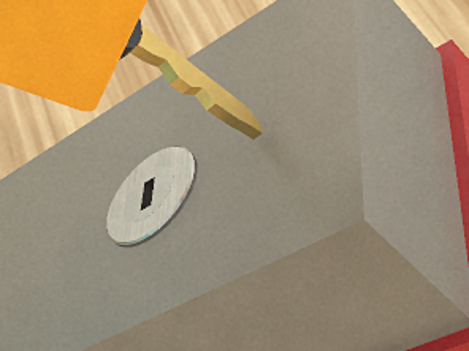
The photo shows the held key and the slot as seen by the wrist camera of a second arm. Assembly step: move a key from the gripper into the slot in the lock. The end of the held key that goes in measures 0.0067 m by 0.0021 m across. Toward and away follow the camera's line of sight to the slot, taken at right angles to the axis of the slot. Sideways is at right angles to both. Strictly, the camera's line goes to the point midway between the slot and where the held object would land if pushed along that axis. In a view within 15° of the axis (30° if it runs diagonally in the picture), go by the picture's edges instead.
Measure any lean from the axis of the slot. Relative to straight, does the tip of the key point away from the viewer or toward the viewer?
toward

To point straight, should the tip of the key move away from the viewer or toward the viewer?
away

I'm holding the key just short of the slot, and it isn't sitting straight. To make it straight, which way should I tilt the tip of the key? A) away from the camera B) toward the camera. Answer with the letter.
A

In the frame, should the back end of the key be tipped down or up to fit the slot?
up

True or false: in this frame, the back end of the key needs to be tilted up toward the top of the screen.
True

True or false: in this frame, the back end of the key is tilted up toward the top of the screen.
False

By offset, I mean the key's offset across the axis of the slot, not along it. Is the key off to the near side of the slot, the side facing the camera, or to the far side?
near

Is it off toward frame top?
Yes

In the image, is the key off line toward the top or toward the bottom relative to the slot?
Toward the top
